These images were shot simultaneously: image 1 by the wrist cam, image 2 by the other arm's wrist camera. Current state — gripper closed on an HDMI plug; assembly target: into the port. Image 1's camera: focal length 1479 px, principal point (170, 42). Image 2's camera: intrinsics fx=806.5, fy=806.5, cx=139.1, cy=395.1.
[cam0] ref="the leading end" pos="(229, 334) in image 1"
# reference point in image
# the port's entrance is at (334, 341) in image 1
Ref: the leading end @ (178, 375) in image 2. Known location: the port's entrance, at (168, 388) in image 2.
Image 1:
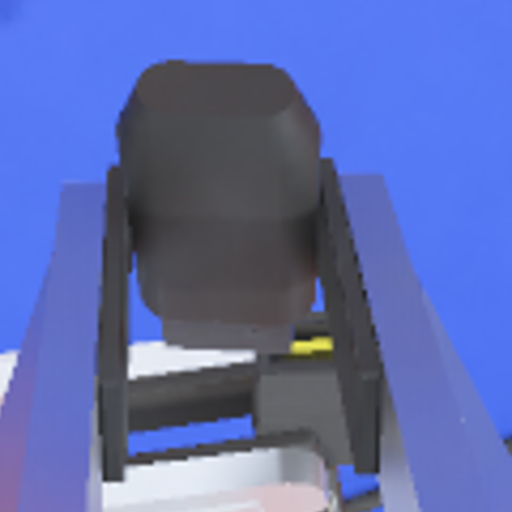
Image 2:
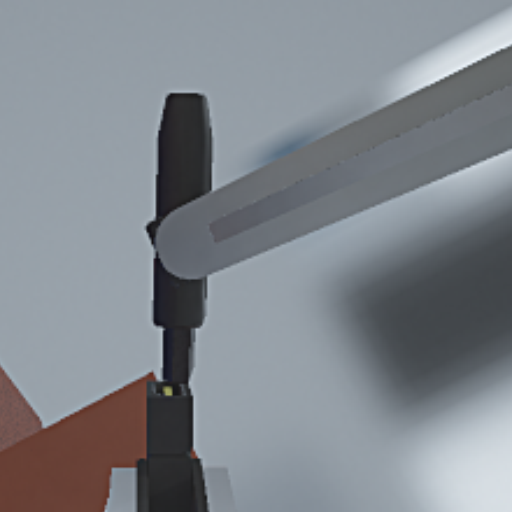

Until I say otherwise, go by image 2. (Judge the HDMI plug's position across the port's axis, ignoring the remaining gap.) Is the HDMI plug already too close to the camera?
Yes
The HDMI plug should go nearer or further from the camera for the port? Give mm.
Further, 11.8 mm.
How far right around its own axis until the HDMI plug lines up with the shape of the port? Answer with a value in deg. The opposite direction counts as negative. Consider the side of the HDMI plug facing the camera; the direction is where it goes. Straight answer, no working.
7
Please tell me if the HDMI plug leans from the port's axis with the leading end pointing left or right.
left
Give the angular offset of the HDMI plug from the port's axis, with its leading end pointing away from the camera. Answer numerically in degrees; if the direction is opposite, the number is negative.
2
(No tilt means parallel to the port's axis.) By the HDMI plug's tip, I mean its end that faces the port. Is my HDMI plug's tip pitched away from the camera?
Yes.
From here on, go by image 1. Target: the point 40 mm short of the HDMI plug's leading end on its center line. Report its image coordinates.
(216, 114)
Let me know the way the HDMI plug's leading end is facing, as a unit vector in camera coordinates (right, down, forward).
[0.06, 0.64, 0.77]
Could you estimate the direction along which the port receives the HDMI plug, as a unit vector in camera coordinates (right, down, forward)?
[0.02, 0.67, 0.74]
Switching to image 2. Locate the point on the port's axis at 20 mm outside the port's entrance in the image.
(168, 277)
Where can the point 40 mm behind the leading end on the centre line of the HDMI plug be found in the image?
(186, 124)
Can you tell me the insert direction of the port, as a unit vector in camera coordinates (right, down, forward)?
[0.01, 0.98, 0.19]
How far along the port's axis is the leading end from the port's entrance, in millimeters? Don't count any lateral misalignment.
4.4 mm
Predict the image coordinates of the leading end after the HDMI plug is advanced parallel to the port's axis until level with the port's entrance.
(178, 400)
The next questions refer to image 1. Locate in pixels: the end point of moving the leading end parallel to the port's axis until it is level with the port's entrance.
(229, 354)
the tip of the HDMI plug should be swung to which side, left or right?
left
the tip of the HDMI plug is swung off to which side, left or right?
right
